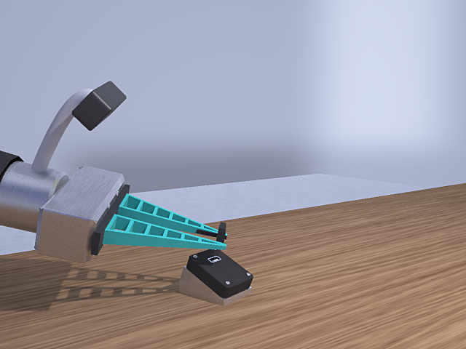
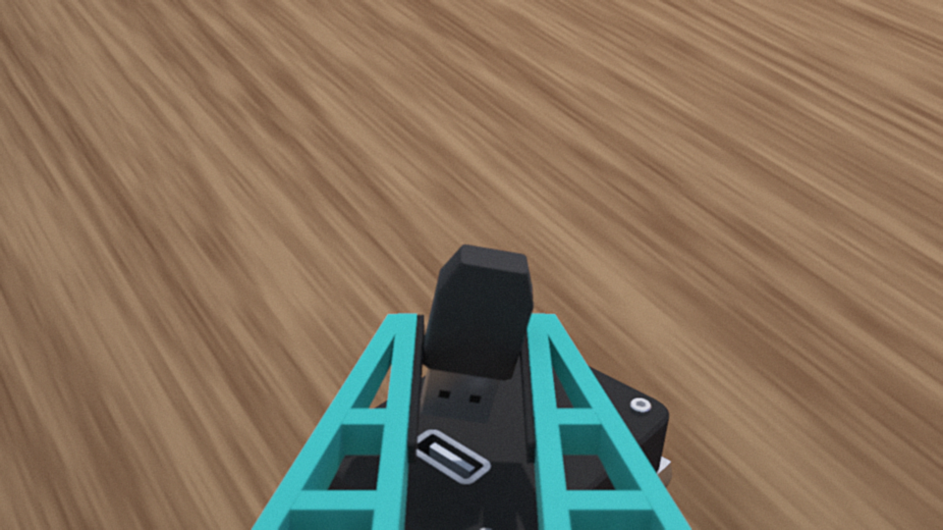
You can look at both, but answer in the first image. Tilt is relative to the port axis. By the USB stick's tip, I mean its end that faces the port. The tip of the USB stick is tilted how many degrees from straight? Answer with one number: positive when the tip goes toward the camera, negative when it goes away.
-9°

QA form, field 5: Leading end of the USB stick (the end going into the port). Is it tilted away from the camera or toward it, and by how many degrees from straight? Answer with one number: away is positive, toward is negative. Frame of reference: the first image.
9°

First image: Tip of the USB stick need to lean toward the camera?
Yes

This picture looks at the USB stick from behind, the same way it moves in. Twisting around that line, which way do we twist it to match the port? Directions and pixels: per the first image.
Clockwise.

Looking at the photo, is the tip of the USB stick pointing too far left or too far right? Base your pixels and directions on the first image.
It's pointing too far right.

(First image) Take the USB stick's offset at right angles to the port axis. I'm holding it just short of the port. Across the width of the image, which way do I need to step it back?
To the left.
